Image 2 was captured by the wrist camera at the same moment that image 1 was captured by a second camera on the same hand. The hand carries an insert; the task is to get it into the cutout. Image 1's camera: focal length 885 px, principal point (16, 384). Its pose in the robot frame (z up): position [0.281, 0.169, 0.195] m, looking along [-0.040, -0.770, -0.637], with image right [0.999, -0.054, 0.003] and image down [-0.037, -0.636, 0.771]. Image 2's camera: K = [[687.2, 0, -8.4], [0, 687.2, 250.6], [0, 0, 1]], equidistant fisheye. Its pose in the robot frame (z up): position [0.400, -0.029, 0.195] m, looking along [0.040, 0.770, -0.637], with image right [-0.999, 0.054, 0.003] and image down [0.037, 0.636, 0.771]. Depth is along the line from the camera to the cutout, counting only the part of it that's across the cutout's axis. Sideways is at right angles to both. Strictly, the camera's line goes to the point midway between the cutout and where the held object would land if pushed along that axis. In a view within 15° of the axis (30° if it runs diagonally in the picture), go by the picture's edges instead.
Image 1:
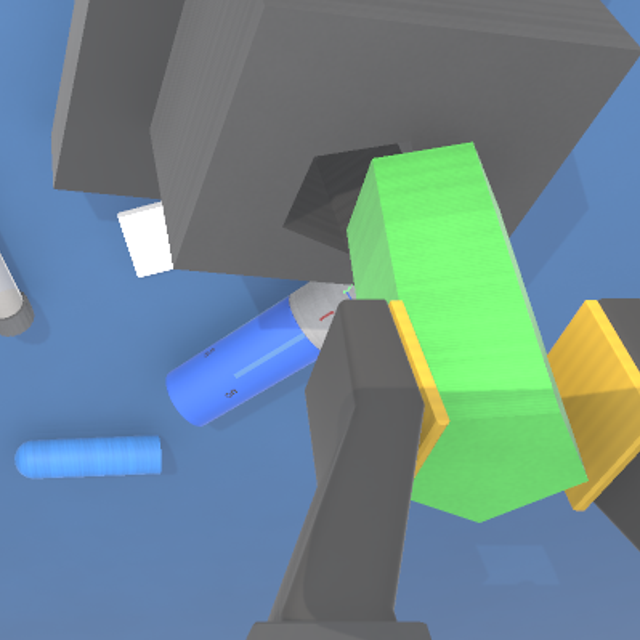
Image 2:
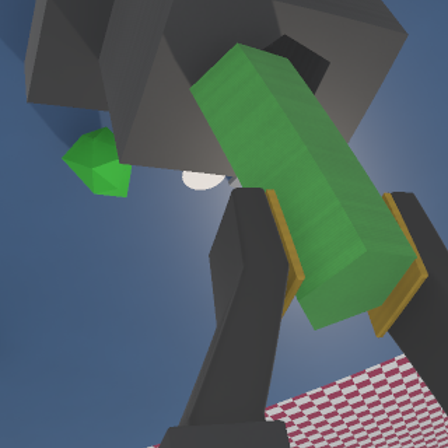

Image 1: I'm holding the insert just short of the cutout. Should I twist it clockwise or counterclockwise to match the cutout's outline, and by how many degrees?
Clockwise, 7 degrees.

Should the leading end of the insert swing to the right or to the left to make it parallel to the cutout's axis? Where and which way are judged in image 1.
Left

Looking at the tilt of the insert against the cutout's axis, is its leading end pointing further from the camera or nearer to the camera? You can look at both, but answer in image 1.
Further
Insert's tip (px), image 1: (421, 201)
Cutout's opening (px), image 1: (355, 198)
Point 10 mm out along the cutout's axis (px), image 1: (370, 235)
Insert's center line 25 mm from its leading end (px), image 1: (444, 297)
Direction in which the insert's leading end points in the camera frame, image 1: [0.15, -0.75, 0.65]
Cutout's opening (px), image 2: (280, 80)
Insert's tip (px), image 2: (240, 86)
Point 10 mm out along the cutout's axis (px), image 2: (293, 106)
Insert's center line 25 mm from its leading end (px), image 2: (286, 161)
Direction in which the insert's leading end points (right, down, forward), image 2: [-0.16, -0.78, 0.61]
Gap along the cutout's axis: 2.0 mm
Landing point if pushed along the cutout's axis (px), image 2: (238, 81)
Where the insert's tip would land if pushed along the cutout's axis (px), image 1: (417, 194)

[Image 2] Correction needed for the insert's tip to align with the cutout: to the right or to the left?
Right

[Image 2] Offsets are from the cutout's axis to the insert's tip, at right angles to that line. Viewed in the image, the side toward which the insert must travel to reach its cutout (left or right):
Right
